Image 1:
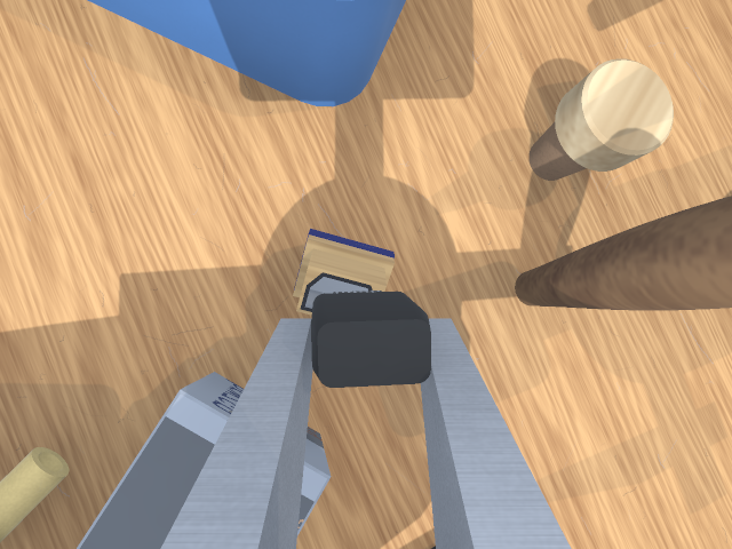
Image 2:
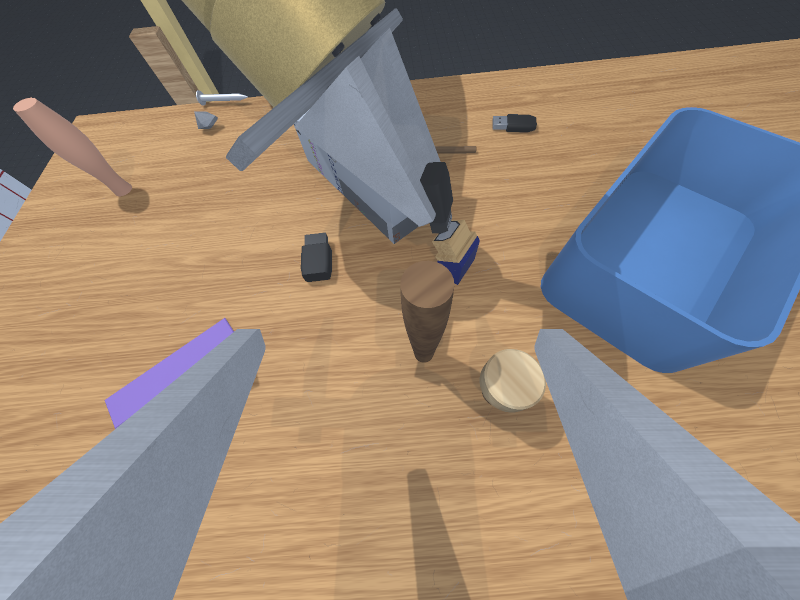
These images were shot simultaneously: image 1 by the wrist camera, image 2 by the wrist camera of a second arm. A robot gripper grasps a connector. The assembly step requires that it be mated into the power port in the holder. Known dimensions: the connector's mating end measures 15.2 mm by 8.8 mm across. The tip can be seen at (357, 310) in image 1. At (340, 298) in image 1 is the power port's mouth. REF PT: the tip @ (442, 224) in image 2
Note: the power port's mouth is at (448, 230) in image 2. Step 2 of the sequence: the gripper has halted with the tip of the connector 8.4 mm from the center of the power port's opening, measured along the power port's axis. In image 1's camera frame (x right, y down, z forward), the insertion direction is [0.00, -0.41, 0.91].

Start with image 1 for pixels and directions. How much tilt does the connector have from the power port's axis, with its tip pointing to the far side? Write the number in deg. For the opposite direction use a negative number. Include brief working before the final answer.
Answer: Tip at (357, 310)
30 mm back along its center line: (372, 346)
If it were straight, that would be at (354, 396)
The difference has a component of 45.8 px to the near side
At about 5.07 px/mm, that's 45.8 / 5.07 = 9.0 mm
Its tail end leans asin(9.0 / 30) = 17° that way, so its tip points to the far side
Answer: 17
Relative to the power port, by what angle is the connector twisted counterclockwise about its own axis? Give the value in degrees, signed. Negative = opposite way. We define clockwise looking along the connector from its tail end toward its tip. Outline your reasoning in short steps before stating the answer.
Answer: Across its tip, its midline runs from (323, 311) to (391, 309)
Matched to the power port, that would run from (324, 301) to (389, 318)
So it's rolled about 17° counterclockwise
Answer: 17
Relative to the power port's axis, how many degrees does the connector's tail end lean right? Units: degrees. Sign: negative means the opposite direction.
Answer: 4
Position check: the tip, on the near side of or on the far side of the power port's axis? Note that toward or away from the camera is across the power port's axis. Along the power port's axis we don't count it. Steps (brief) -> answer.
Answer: Image 1: tip at (357, 310), power port at (340, 298)
Image 2: tip at (442, 224), power port at (448, 230)
Let g be the gap along the axis, d the offset away from image 1's camera, and s the offset to the right in image 1
s ≈ 4.1 mm
In image 1 it looks 2.1 mm out along the axis: 0.46 g + 0.89 d - 0.04 s = 2.1
In image 2 it looks 4.8 mm out along the axis: 0.85 g + 0.31 d - 0.43 s = 4.8
Solving: g = 8.4 mm, d = -1.8 mm
Answer: near side
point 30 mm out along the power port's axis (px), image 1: (332, 373)
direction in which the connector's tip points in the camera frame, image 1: [-0.10, -0.12, 0.99]
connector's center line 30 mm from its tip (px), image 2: (433, 180)
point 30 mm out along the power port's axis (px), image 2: (426, 188)
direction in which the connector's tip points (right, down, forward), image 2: [0.26, 0.53, 0.81]
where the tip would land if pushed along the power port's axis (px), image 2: (448, 235)
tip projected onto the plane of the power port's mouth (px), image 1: (358, 293)
